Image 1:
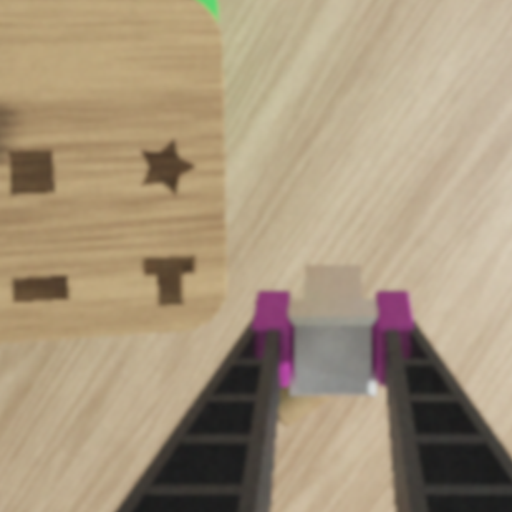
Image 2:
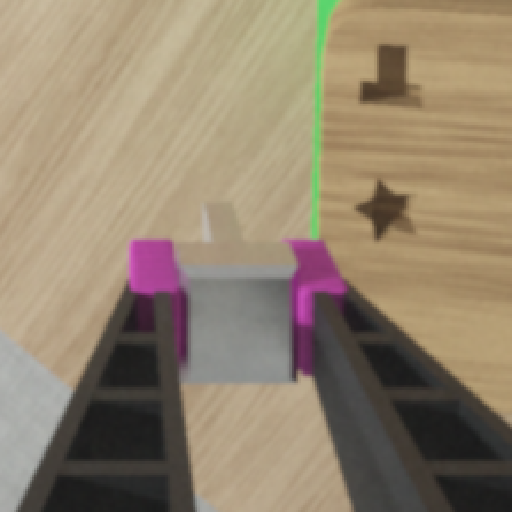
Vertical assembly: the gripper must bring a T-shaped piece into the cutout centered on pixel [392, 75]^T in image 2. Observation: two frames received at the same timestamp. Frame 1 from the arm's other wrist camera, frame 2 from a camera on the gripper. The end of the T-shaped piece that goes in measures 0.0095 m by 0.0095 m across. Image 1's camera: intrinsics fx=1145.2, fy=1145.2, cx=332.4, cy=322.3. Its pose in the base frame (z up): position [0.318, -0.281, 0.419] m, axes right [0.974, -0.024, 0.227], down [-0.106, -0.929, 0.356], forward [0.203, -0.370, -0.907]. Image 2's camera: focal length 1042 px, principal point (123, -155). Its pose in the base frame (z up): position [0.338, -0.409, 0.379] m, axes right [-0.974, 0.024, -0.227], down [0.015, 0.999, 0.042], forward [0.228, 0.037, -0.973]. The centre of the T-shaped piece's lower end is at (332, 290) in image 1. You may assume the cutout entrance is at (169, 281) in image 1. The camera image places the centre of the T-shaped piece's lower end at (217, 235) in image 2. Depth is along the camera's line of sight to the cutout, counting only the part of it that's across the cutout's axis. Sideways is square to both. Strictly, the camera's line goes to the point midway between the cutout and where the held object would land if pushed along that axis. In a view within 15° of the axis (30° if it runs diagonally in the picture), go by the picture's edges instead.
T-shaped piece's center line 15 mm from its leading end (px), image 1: (332, 325)
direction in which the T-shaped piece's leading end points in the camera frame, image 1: [0.00, -0.41, 0.91]
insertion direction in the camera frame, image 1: [-0.23, -0.36, 0.91]
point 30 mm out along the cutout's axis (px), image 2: (396, 127)
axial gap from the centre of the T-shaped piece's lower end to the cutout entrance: 46 mm
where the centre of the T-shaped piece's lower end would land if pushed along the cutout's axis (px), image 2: (253, 133)
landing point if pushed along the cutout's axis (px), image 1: (283, 218)
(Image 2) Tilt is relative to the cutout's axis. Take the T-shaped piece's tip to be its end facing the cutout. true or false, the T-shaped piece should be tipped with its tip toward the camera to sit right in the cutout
true
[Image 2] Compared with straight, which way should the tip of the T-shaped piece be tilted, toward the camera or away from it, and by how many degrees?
Toward the camera, 4°
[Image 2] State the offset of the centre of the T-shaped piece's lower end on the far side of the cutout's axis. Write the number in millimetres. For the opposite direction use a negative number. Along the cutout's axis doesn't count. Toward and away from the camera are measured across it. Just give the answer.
15
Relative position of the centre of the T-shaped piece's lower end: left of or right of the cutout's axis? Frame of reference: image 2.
left
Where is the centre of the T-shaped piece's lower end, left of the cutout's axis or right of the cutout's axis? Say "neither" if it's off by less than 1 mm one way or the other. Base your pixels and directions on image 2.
left
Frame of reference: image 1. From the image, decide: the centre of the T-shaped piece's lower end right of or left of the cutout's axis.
right
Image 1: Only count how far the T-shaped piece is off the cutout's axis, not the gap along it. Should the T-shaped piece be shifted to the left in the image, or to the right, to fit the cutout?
It should be shifted to the left.
